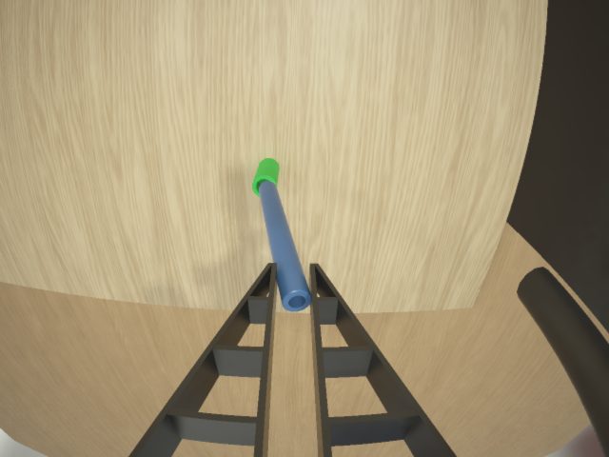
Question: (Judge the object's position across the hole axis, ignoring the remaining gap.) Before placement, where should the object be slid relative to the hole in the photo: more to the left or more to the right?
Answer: It should be slid more to the left.
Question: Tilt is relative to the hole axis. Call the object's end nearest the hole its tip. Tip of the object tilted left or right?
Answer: Left
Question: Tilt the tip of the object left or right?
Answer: Right
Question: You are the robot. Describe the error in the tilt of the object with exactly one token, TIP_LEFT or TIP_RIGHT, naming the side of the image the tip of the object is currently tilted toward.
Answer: TIP_LEFT
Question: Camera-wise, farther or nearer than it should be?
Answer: Nearer
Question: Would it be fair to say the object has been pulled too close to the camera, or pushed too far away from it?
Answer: pulled
